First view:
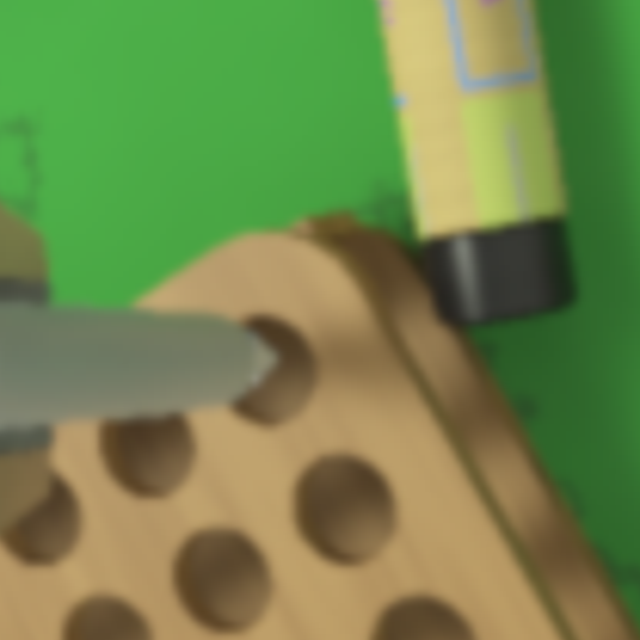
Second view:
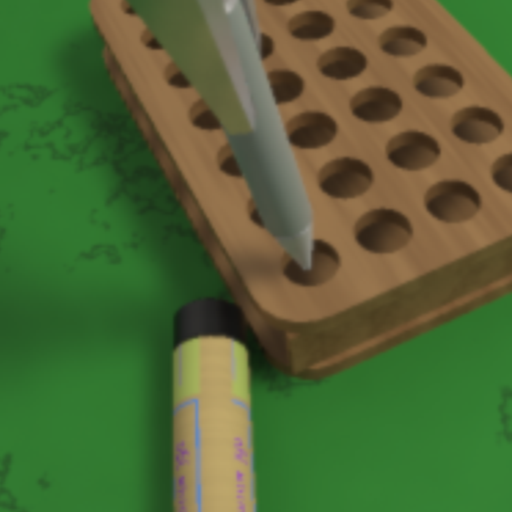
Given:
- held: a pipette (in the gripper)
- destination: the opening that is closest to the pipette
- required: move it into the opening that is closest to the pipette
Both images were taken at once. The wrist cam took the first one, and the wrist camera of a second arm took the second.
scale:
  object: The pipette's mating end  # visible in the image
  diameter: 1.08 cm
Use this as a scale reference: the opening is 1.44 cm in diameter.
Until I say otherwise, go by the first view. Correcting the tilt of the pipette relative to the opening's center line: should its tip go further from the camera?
no

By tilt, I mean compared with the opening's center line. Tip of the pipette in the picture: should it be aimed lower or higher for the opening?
higher

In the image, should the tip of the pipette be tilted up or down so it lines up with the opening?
up

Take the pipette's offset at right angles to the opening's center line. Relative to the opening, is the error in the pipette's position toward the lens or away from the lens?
Toward the lens
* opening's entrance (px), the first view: [264, 370]
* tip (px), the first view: [267, 359]
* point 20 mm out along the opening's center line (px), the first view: [193, 393]
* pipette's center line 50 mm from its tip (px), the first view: [115, 362]
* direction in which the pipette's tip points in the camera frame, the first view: [0.30, -0.01, 0.95]
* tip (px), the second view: [306, 266]
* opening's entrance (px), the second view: [310, 262]
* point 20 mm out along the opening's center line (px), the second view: [304, 208]
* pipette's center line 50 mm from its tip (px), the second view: [258, 140]
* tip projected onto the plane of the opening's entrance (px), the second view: [306, 267]
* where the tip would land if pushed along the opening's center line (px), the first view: [268, 359]
